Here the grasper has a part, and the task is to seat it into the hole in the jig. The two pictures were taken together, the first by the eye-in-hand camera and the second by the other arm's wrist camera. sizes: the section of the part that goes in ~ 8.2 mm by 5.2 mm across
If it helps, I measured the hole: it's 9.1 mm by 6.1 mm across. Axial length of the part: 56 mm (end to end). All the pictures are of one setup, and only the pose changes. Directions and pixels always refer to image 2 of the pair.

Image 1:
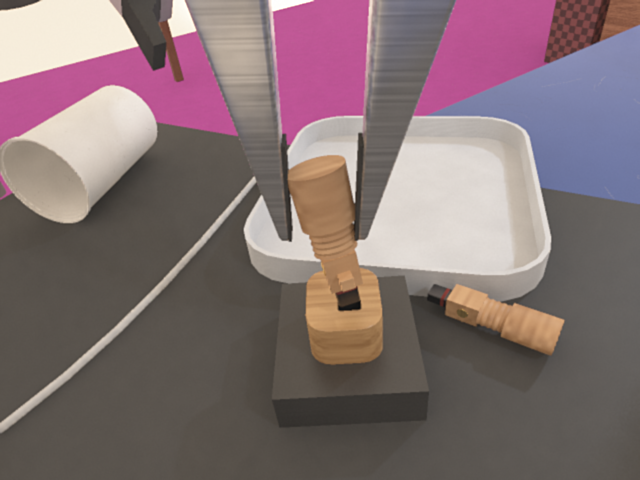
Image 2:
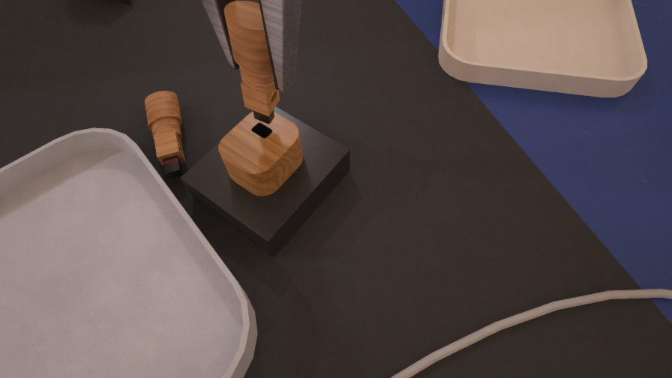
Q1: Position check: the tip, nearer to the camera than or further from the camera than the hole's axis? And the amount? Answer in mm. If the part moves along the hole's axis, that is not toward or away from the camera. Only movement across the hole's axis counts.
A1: 1.8 mm further
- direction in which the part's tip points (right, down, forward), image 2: [-0.07, 0.45, 0.89]
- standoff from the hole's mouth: 6.1 mm

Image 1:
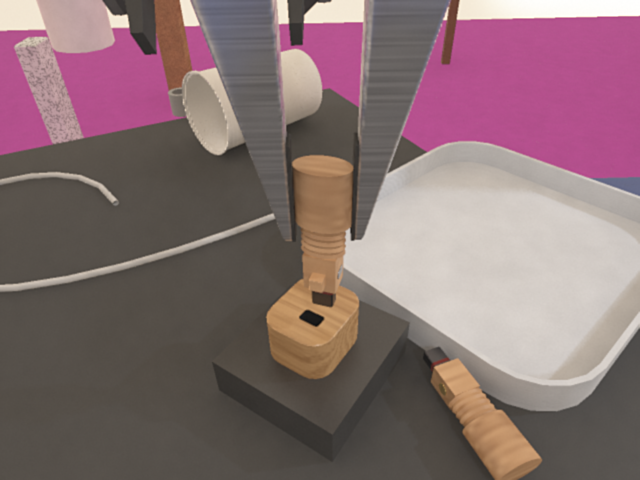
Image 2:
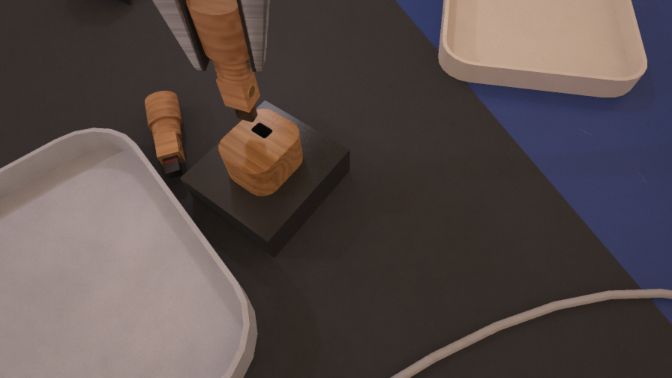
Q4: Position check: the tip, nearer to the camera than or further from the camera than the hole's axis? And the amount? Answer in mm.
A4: 2.0 mm further
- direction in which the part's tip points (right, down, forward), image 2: [0.03, 0.51, 0.86]
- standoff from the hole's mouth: 9.2 mm

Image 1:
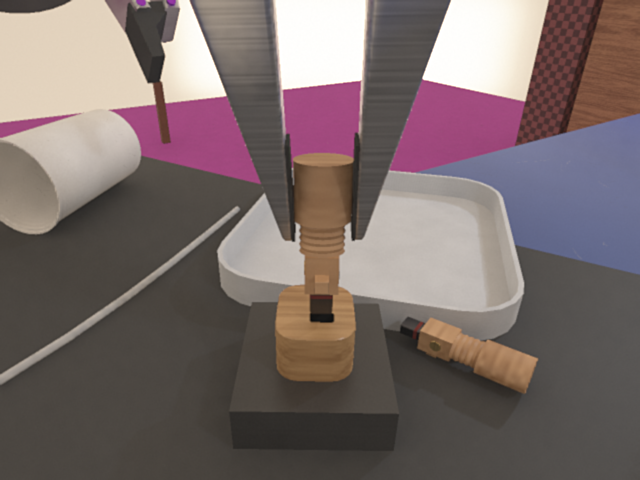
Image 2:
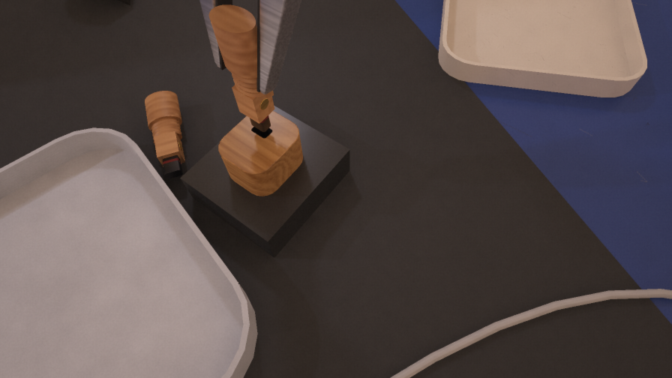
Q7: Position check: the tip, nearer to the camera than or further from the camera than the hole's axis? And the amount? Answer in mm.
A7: 0.2 mm nearer
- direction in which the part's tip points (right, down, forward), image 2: [0.02, 0.51, 0.86]
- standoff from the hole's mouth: 3.8 mm

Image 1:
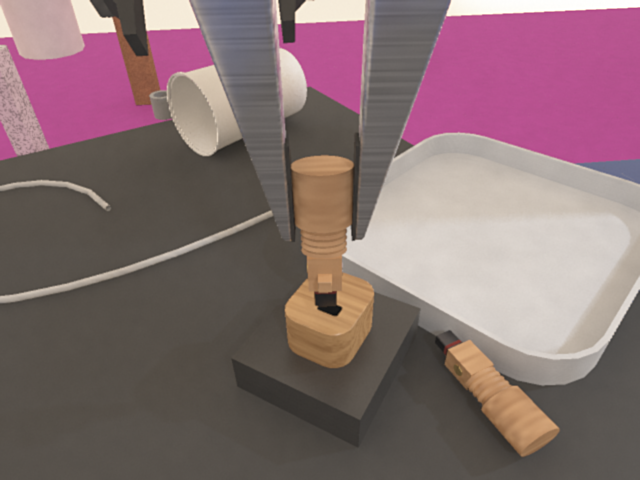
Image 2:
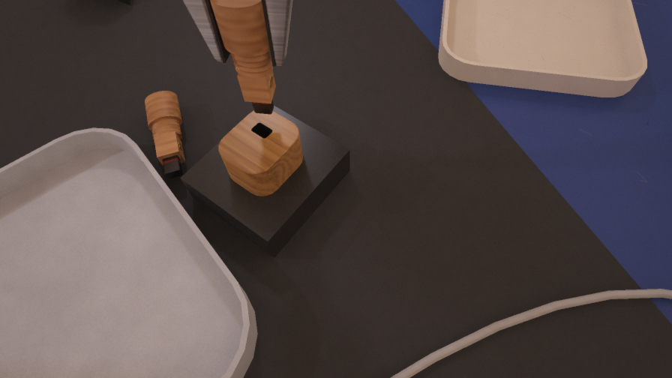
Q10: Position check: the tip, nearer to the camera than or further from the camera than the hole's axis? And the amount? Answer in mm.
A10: 3.9 mm further
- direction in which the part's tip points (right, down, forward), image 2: [0.02, 0.51, 0.86]
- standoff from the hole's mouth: 8.8 mm
